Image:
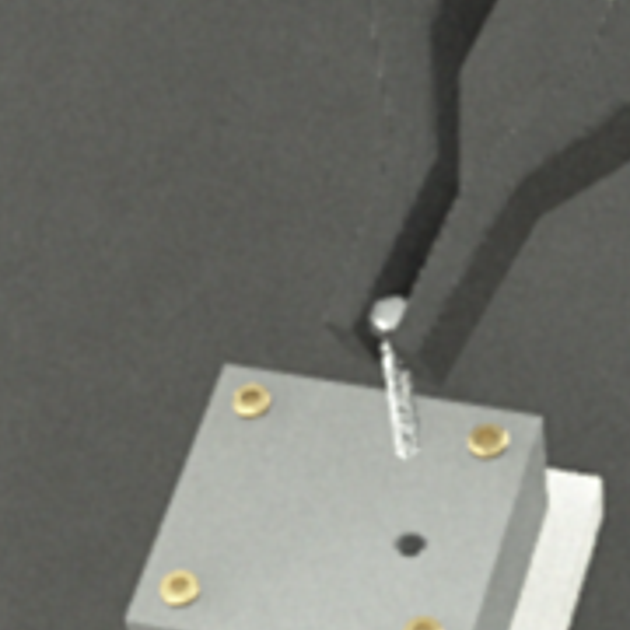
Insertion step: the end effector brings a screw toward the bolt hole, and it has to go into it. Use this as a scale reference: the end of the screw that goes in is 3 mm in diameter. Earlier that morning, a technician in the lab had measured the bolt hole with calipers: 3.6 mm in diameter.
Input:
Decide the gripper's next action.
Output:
Tilt the screw's top 8° towards the camera, pivoting on its leading end. Shift the screw 2 mm left and 2 mm towards the camera. Then push it straight in.
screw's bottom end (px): (408, 449)
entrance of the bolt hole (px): (410, 542)
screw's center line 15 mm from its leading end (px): (397, 358)
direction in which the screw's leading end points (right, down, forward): [0.13, 0.65, 0.75]
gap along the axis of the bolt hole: 16 mm
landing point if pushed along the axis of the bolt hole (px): (420, 526)
